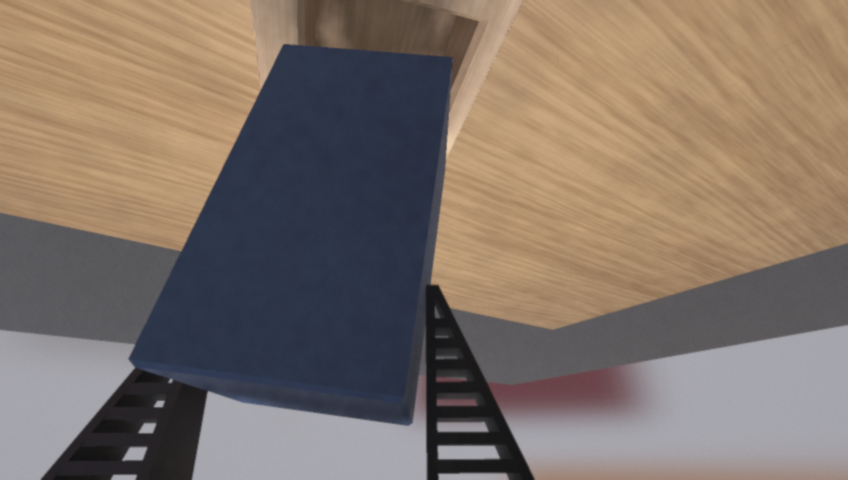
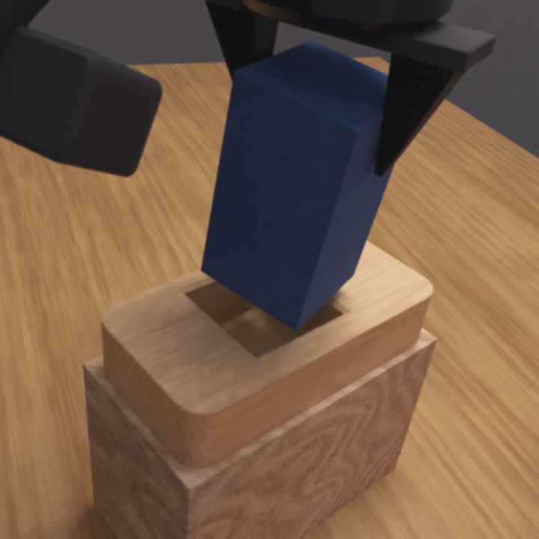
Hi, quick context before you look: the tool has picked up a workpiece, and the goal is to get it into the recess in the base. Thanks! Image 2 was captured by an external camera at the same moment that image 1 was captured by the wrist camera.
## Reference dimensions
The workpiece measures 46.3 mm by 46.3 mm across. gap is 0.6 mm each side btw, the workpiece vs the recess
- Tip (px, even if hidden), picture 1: (376, 114)
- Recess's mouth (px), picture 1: (381, 75)
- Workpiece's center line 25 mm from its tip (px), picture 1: (360, 175)
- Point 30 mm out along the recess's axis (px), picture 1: (376, 148)
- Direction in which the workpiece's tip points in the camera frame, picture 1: [0.13, -0.86, 0.49]
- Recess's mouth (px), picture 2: (264, 300)
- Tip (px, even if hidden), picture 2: (279, 275)
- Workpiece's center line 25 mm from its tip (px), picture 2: (292, 227)
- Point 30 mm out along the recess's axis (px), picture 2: (271, 239)
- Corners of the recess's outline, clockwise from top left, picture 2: (184, 289), (270, 255), (344, 310), (257, 354)
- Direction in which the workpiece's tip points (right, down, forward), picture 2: [-0.19, 0.75, 0.64]
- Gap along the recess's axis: 10.1 mm
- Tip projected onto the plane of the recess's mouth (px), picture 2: (276, 294)
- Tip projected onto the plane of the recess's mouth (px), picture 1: (378, 92)
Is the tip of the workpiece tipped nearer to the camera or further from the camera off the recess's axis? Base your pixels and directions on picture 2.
Further
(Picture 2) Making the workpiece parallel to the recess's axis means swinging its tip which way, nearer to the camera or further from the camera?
Nearer
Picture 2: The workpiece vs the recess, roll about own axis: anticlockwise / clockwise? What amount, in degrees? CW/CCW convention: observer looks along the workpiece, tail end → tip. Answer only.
15° anticlockwise
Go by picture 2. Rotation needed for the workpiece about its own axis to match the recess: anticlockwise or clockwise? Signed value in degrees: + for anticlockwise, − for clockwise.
-15
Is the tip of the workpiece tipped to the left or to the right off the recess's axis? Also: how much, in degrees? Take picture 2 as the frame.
6° left
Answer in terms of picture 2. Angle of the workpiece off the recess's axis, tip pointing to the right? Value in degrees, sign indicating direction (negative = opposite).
-6
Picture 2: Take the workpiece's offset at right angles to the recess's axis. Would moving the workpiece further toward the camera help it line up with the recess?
Yes
